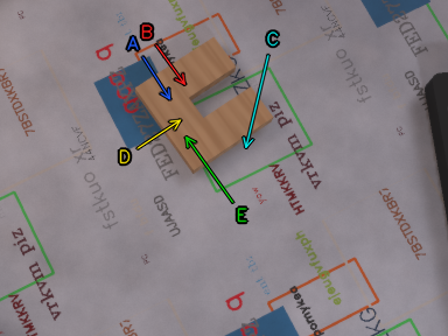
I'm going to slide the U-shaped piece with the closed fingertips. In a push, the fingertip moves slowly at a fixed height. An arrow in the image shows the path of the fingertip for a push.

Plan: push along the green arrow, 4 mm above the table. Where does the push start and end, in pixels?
From (232, 202) to (186, 137)

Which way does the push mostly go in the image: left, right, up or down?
up

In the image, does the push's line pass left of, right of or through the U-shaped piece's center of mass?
Left of it

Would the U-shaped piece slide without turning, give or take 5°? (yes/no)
no
